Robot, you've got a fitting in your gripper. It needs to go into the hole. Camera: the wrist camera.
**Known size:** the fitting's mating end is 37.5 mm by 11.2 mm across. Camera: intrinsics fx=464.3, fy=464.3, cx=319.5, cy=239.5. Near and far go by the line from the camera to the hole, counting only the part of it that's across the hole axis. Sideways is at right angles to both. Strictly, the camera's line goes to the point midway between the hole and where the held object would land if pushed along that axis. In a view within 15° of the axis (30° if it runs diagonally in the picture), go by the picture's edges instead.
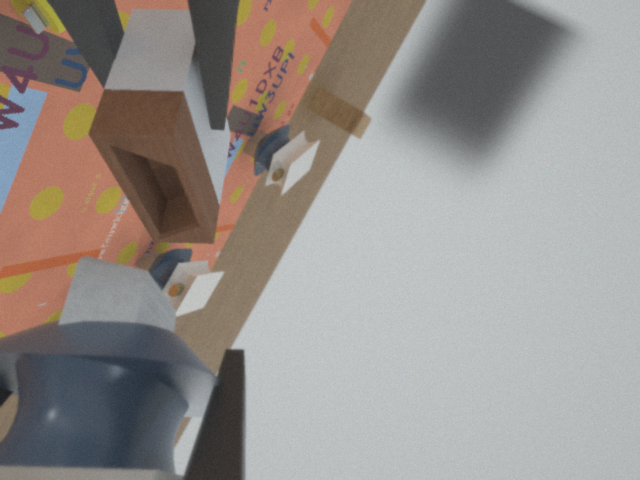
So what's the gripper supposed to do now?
It's lined up and straight, so push it straight in.

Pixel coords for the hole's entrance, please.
(161, 199)

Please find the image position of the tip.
(139, 291)

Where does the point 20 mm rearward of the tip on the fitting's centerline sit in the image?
(119, 379)

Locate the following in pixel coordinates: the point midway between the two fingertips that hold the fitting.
(126, 358)

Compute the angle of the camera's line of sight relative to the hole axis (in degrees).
58

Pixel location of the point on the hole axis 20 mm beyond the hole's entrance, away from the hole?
(145, 268)

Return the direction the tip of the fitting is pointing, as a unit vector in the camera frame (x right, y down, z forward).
[0.02, -0.87, 0.49]

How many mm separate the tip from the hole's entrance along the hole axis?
26.0 mm

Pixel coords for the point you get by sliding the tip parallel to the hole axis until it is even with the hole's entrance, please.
(161, 199)

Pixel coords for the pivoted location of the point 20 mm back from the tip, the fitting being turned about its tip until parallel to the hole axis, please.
(119, 379)
